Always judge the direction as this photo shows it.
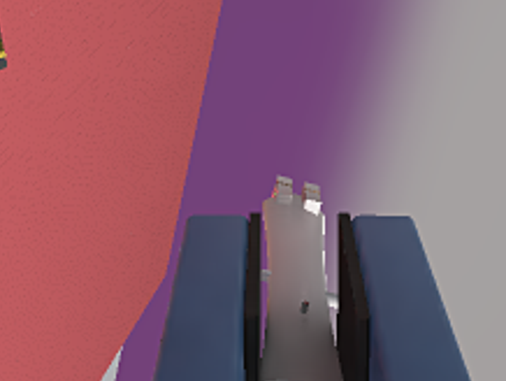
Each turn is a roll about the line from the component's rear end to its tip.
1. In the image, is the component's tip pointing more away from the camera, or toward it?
Away
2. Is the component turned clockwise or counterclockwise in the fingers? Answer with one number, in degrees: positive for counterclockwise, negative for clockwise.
-15
